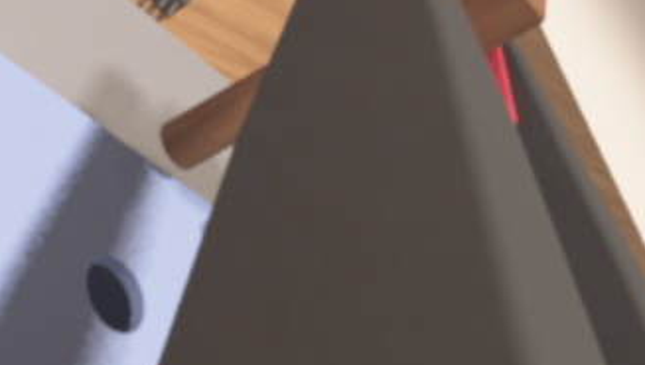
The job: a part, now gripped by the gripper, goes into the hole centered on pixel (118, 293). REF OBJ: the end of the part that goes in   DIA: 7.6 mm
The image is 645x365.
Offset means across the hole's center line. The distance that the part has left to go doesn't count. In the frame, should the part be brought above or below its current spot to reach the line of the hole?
Below
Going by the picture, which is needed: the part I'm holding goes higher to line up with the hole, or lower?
lower
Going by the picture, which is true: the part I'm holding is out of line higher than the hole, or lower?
higher
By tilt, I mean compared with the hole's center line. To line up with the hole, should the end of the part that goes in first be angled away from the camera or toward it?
away
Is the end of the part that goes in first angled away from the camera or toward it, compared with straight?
toward
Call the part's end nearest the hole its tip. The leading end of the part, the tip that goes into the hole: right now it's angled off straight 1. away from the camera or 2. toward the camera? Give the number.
2
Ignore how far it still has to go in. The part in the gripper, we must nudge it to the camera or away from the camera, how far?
To the camera, 22.8 mm.
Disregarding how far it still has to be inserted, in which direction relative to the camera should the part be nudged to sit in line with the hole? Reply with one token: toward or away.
toward
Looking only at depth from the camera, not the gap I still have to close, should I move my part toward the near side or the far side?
Toward the near side.
